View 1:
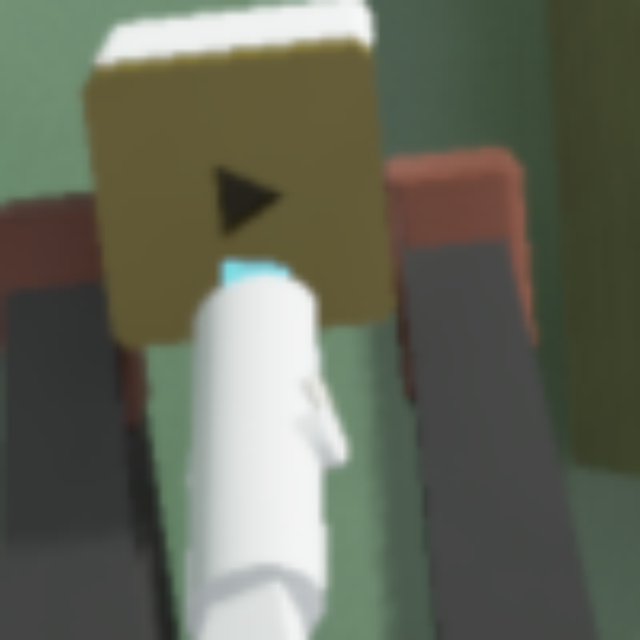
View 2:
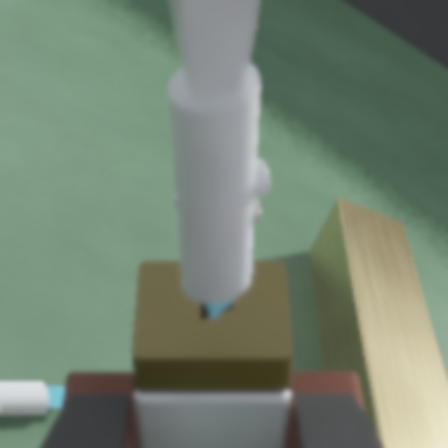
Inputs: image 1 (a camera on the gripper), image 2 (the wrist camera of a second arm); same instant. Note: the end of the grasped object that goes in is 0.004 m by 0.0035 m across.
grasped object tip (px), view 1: (253, 281)
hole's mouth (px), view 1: (240, 200)
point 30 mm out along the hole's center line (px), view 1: (224, 312)
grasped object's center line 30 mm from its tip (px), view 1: (254, 571)
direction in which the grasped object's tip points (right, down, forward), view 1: [0.00, -0.63, 0.78]
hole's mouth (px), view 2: (212, 306)
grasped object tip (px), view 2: (216, 303)
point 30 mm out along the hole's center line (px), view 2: (212, 67)
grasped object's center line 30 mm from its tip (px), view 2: (214, 113)
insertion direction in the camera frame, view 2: [0.00, 0.70, 0.71]
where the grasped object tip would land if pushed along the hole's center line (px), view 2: (216, 331)
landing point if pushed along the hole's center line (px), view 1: (255, 266)
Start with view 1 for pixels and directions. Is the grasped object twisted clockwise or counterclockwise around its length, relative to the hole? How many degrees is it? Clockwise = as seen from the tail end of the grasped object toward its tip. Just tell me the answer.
counterclockwise, 18°
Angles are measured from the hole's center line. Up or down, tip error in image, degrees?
Up 17°
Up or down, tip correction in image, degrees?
Down 17°
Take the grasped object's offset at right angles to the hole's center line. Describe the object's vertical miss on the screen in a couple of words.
Too far down
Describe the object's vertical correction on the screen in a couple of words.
Move it up
